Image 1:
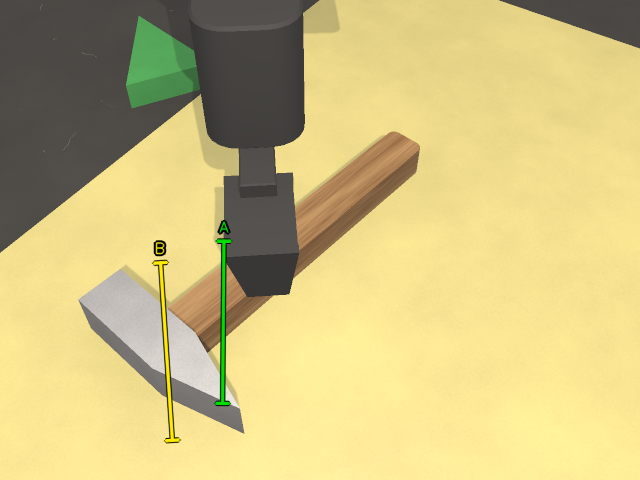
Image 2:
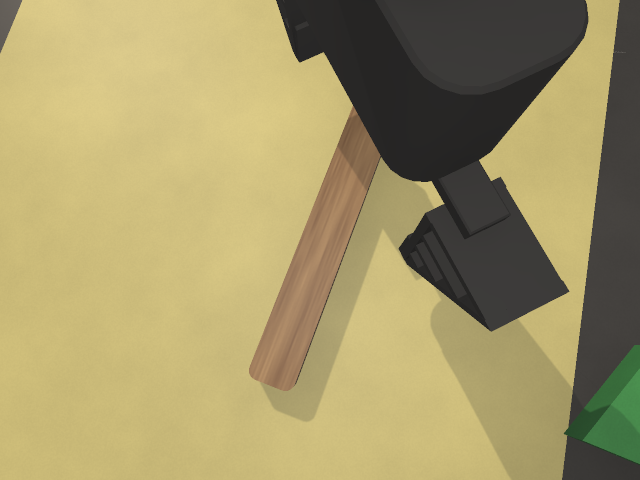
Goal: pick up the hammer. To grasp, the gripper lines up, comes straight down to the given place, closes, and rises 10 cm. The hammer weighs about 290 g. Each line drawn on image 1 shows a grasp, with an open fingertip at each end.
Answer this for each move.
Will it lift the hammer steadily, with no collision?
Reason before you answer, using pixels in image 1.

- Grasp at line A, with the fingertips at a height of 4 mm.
Open fingertips: (223, 241) and (222, 403)
Way in: a finger hits the hammer at (198, 384).
Answer: No
